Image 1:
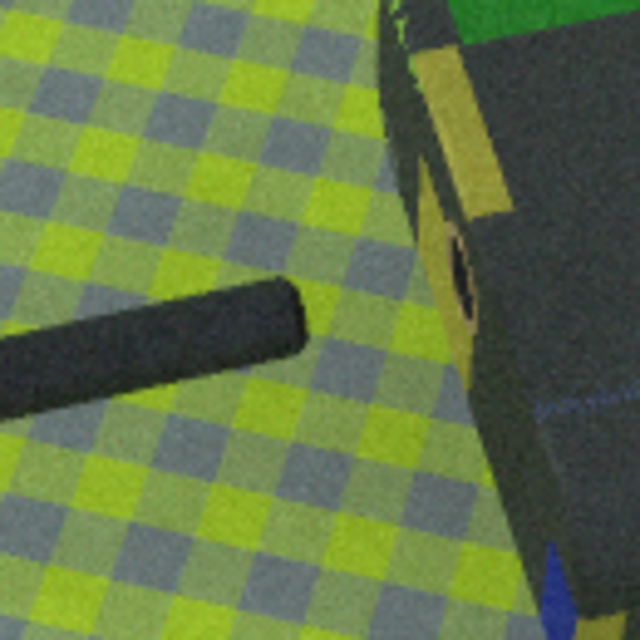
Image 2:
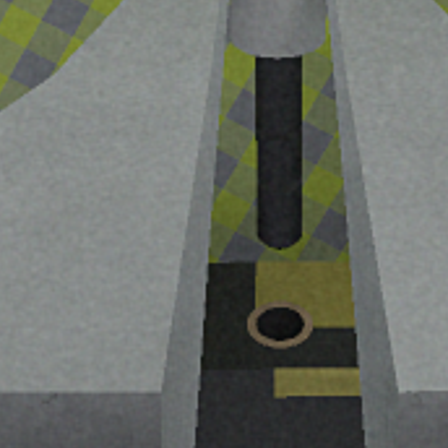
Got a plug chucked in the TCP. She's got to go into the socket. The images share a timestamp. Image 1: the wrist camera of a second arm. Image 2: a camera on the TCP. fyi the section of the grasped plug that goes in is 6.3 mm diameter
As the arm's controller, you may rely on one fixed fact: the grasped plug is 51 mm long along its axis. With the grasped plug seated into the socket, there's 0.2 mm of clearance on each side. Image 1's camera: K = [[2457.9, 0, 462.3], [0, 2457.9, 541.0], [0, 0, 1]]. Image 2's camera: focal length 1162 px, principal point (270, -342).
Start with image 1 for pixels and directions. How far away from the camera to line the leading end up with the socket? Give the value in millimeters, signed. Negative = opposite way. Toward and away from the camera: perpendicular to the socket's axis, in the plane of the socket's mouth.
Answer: 0.0
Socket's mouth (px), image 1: (461, 277)
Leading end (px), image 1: (302, 312)
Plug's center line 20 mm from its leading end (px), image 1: (48, 369)
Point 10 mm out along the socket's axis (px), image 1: (338, 304)
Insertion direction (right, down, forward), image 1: [0.96, -0.23, 0.15]
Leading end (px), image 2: (279, 239)
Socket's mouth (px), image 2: (280, 323)
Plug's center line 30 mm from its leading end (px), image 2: (278, 35)
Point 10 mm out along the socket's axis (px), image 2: (279, 258)
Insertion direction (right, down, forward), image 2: [0.01, 0.99, 0.14]
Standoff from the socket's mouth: 12.9 mm
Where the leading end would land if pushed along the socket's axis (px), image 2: (280, 323)
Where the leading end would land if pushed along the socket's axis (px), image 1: (461, 277)
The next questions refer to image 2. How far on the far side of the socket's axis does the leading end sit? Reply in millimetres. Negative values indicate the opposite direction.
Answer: 0.0
